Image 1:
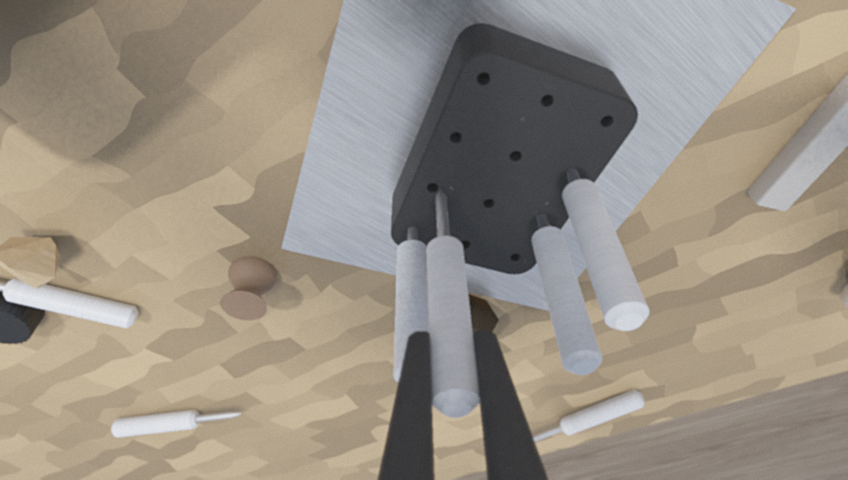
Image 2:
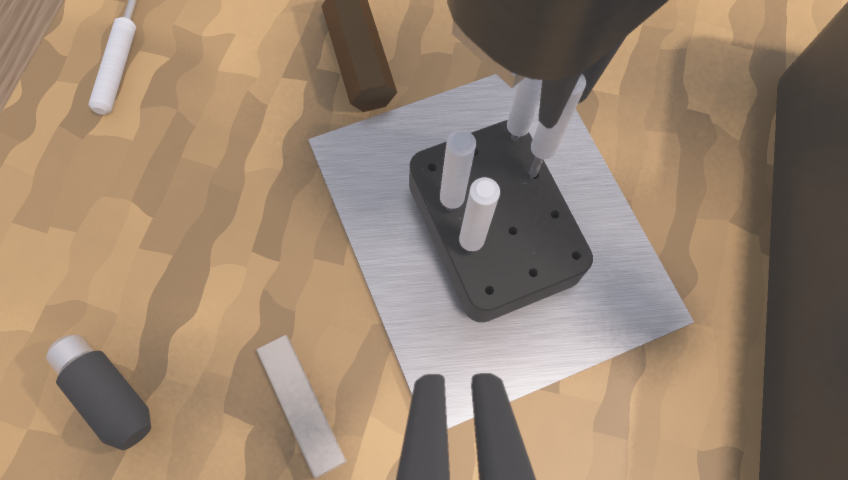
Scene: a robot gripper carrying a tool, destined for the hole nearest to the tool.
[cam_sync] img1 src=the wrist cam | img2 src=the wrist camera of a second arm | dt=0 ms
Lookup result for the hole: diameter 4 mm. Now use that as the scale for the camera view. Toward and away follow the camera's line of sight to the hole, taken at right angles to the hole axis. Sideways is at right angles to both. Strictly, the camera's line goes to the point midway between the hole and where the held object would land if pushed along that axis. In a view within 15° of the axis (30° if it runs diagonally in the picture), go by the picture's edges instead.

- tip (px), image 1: (440, 187)
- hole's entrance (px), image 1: (432, 187)
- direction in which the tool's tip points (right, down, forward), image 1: [-0.03, -0.67, 0.74]
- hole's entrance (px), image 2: (534, 174)
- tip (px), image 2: (531, 178)
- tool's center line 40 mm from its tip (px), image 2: (548, 135)
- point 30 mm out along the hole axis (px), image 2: (547, 143)
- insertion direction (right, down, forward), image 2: [-0.03, 0.34, 0.94]
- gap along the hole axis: 0.2 mm
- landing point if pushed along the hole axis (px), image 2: (531, 178)
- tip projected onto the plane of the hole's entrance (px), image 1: (440, 187)
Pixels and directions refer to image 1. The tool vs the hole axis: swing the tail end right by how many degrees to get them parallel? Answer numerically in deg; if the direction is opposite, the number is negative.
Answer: 0
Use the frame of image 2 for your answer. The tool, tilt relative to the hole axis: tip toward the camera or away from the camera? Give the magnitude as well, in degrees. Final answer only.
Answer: 0°
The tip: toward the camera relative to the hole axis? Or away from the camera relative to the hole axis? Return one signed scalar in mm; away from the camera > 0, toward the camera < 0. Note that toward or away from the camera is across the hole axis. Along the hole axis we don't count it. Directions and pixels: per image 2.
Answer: -2.3
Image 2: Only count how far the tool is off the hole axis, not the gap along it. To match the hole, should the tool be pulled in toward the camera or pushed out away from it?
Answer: Pushed out
